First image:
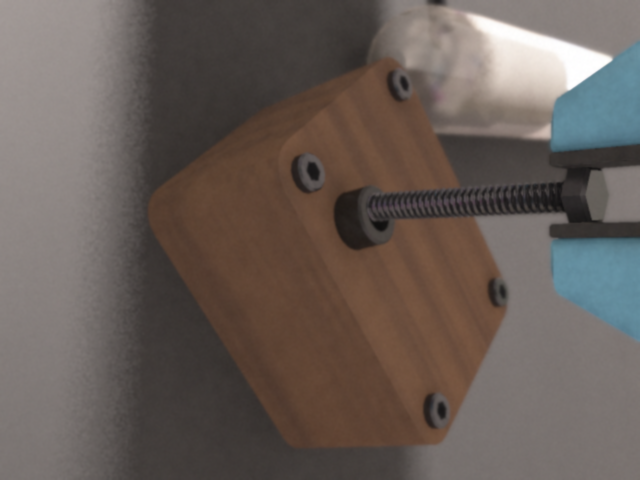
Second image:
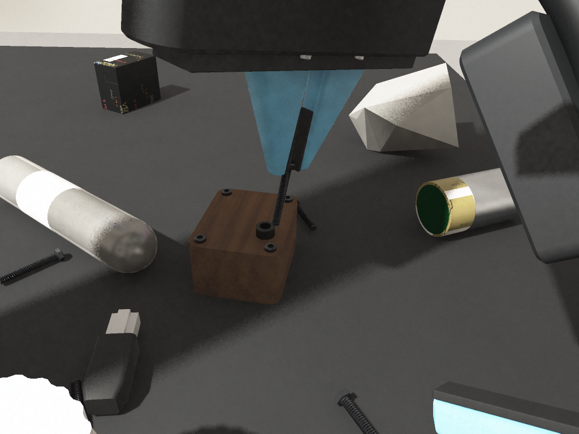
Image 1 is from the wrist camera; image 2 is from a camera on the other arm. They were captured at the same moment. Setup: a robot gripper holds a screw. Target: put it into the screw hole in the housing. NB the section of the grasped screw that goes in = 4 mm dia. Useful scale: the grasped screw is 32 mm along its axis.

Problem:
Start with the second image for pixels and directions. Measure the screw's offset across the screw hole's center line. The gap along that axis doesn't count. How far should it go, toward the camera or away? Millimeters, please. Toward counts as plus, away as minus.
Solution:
-4.6 mm
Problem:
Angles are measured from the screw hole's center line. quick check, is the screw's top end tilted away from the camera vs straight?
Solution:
yes
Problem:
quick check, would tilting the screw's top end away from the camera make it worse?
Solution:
yes
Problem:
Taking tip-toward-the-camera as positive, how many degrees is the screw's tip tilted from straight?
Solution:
5 degrees
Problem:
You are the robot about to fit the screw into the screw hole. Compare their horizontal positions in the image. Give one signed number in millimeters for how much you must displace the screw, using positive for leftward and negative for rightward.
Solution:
+4.8 mm
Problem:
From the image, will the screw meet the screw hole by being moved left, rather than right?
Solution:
Yes
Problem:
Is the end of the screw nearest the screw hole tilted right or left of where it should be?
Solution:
left
